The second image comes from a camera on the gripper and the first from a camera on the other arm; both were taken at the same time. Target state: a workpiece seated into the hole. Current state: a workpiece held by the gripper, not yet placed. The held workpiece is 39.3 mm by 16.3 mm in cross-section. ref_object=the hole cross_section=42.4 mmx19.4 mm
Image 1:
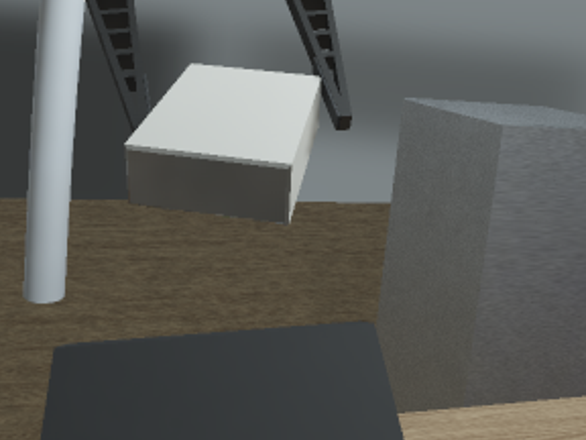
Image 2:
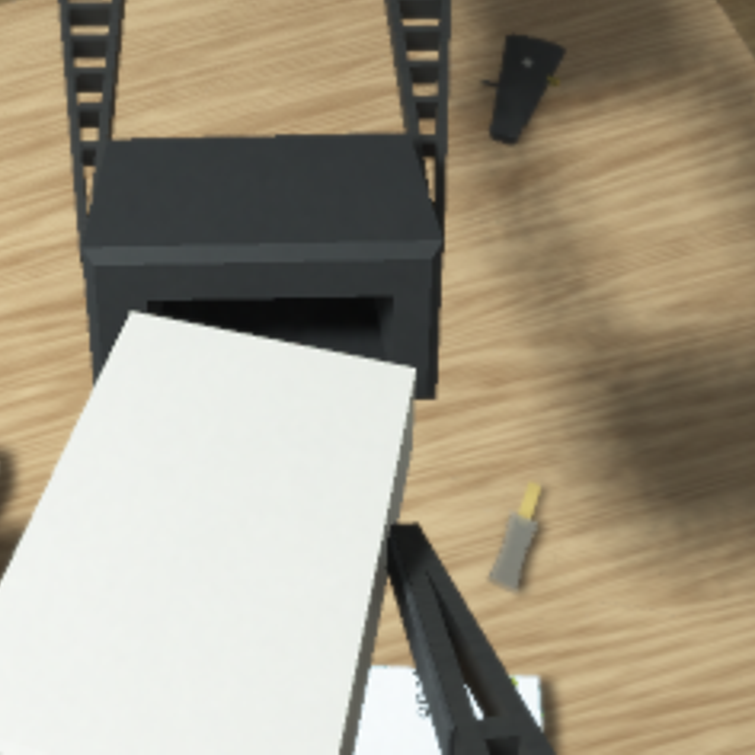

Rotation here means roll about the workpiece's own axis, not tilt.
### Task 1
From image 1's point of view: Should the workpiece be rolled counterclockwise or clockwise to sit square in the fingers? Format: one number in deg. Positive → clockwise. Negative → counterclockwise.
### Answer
-4
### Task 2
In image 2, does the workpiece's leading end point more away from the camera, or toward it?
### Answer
Away
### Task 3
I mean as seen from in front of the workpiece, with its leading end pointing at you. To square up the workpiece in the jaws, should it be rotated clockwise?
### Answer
No
